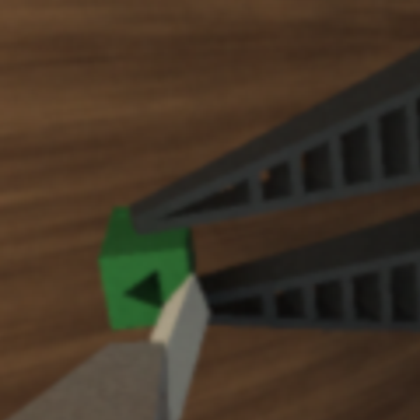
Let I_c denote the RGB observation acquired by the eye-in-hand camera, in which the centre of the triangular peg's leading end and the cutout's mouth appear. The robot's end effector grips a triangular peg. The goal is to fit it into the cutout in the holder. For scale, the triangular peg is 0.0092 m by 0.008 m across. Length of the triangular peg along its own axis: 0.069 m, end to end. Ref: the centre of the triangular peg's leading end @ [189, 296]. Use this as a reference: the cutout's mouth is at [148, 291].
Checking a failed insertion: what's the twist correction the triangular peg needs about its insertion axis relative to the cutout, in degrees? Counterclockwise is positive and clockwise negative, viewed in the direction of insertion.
-13°
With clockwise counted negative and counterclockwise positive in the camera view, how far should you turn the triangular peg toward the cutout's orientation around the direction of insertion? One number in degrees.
-13°
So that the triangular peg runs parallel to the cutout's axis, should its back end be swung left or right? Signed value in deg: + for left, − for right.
-7
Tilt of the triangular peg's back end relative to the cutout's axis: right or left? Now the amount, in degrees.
7° left
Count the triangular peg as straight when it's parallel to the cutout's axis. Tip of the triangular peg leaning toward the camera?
No
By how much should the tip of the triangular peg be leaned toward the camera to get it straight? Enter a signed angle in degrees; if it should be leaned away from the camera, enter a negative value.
4°
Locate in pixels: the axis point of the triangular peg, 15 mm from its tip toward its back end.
[179, 324]
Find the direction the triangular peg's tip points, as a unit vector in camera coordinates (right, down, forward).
[0.08, -0.12, 0.99]
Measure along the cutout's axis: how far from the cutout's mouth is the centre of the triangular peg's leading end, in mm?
3.4 mm
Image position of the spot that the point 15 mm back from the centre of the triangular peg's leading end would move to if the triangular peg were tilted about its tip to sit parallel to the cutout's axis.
[189, 330]
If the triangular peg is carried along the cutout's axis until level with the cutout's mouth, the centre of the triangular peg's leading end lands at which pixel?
[189, 289]
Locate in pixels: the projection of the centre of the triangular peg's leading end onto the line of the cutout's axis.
[147, 298]
